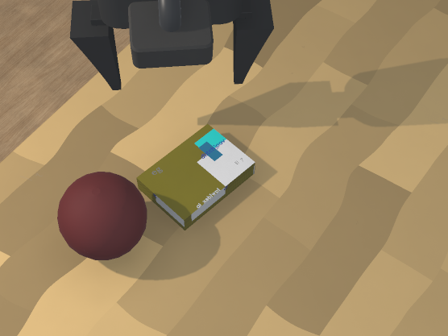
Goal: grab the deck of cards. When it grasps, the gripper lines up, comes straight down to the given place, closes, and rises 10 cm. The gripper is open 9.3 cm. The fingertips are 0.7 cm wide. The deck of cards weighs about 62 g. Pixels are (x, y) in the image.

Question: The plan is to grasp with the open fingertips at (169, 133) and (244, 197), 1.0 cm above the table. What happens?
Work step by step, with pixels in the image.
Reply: Way in: clear.
The fingers overlap it by 0.6 cm from their tips.
Width at the pads: 5.7 cm
Once gripped, the pads press on it head-on.
Weight: about 62 g
Center of mass: (196, 175), 1.2 cm horizontally from the middle of where it's gripped
The pads can hold that.
Answer: It's held firmly, and lifts cleanly.
